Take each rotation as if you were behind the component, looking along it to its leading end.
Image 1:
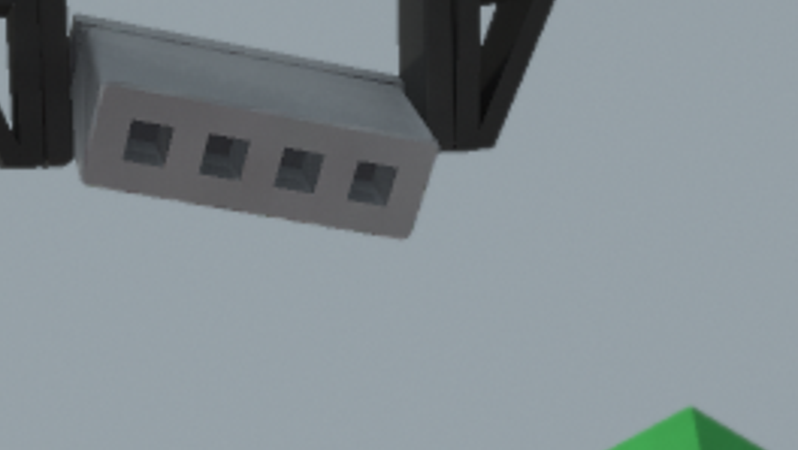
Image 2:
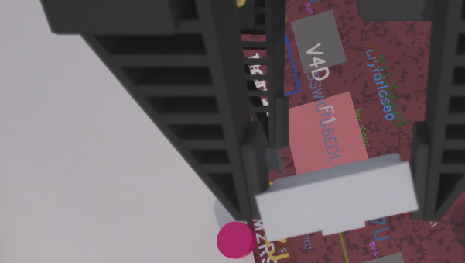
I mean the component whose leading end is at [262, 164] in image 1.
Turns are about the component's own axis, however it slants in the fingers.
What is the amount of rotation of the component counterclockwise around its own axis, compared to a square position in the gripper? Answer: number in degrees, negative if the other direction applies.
13
